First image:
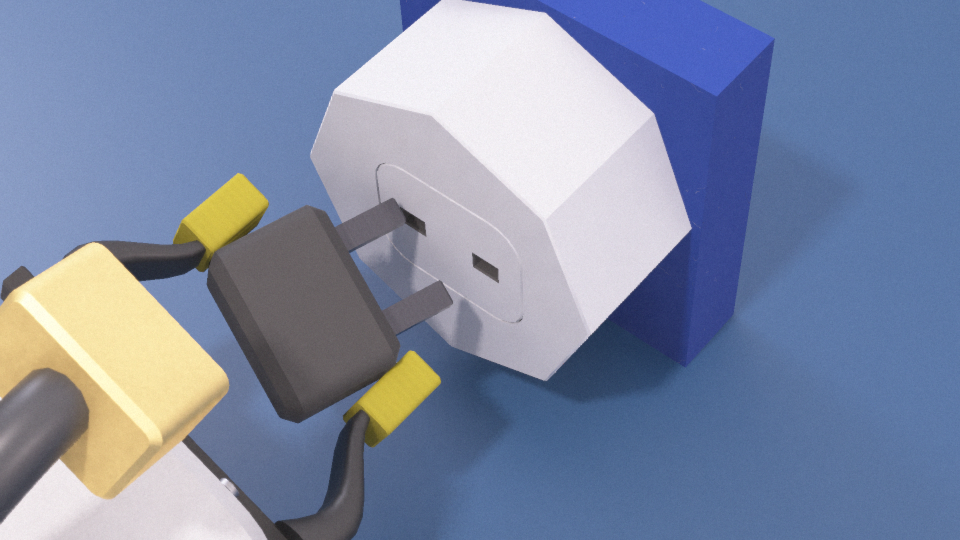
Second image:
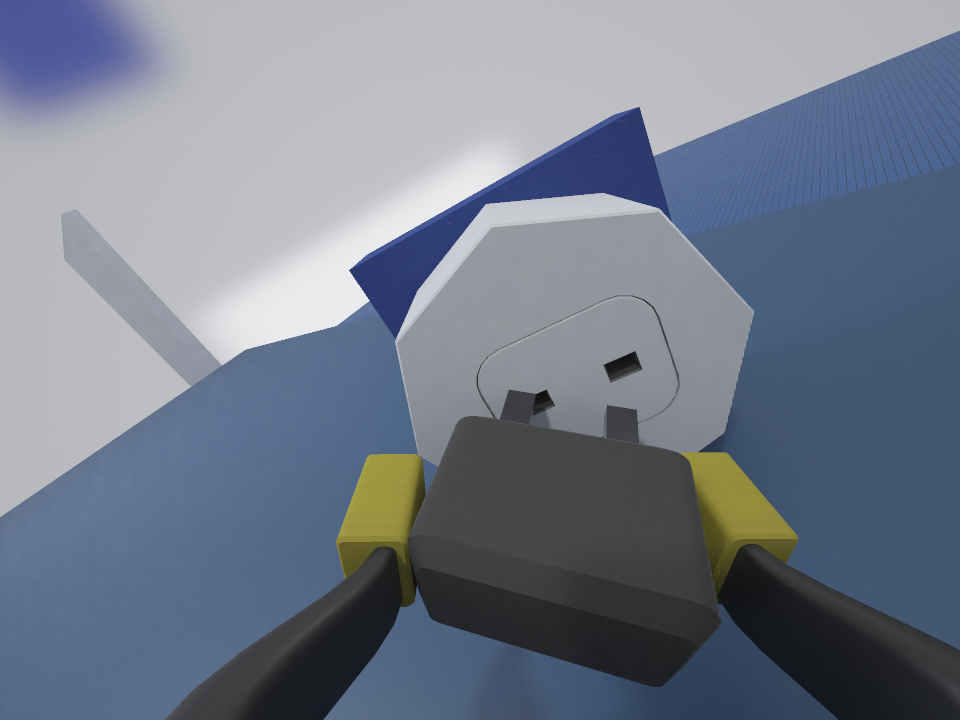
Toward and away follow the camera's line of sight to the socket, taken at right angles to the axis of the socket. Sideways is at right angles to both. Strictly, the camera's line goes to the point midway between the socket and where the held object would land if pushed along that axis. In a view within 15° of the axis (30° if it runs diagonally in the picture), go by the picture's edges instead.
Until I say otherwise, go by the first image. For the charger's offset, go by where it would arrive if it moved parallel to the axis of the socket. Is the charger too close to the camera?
No.
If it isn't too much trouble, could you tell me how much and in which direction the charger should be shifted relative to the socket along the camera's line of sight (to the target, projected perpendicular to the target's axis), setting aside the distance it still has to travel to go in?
1.8 mm toward the camera
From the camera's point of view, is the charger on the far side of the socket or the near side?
The far side
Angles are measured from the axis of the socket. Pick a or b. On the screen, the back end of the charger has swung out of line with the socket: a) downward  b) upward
b
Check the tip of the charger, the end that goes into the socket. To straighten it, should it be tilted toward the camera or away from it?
Away from it
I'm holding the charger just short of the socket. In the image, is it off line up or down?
up
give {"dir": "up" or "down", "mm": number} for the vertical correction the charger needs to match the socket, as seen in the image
{"dir": "down", "mm": 3.0}
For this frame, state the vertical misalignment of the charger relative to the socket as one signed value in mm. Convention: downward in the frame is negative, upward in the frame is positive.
+3.0 mm
